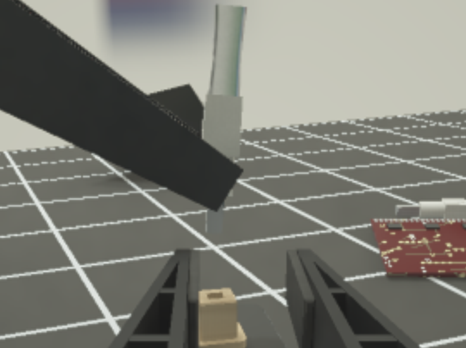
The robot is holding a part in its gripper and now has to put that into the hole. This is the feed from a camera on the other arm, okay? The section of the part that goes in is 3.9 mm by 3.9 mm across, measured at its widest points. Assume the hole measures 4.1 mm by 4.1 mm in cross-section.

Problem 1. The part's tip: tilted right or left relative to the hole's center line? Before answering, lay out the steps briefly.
Tip at (213, 232)
50 mm back along its center line: (229, 19)
If it were straight, that would be at (206, 16)
The difference has a component of 23.9 px right
At about 4.41 px/mm, that's 23.9 / 4.41 = 5.4 mm
Its tail end leans asin(5.4 / 50) = 6° that way, so its tip points left
Answer: left

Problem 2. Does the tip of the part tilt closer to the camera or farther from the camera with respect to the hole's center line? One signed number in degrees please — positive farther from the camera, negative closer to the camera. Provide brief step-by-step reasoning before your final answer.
If it were straight, the part would be seen about 74° from end-on
It's seen about 82° from end-on
Its tail end leans 82 - 74 = 8° farther from the camera, so its tip points closer to the camera
Answer: -8
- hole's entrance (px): (215, 295)
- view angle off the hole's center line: 69°
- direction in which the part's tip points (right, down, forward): [-0.07, 0.98, 0.17]
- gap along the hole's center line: 16.6 mm
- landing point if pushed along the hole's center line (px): (215, 295)
